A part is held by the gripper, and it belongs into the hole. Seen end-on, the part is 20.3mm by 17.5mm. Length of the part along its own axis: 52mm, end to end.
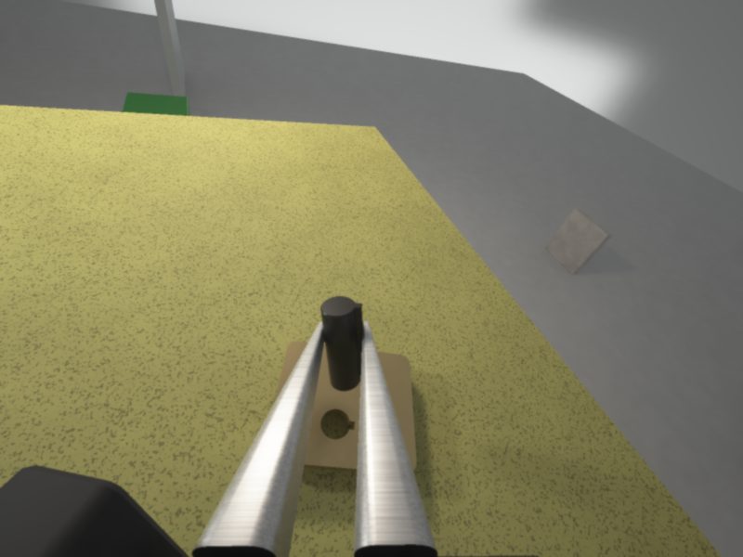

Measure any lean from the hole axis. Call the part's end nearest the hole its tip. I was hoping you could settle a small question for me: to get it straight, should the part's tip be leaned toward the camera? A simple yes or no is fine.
No
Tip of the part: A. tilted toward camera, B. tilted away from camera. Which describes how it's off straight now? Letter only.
A
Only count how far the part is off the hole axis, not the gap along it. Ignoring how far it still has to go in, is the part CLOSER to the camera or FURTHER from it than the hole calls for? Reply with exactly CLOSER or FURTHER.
FURTHER
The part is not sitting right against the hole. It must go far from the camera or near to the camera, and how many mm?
Near to the camera, by 13.9 mm.
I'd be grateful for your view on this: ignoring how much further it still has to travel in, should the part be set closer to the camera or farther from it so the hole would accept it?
closer
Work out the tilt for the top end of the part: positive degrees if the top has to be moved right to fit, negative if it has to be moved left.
+16°
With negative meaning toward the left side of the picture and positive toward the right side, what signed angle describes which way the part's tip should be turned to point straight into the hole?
-16°
